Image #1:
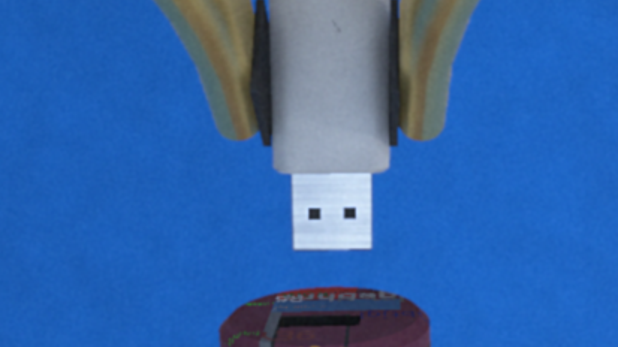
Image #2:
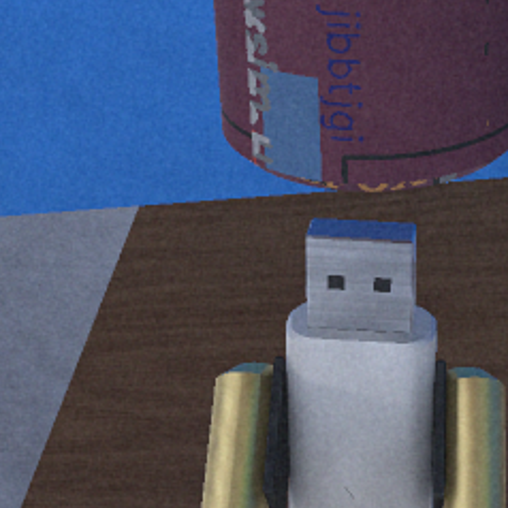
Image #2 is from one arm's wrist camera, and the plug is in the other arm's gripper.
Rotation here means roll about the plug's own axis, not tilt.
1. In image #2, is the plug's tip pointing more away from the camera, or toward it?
toward
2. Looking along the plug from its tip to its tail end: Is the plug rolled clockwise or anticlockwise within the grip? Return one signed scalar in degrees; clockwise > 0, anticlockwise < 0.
3.6
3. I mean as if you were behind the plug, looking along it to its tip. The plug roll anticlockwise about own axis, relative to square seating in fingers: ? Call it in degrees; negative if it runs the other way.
3.6
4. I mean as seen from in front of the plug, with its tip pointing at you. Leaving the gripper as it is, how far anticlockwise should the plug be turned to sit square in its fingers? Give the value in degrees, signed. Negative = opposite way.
3.6
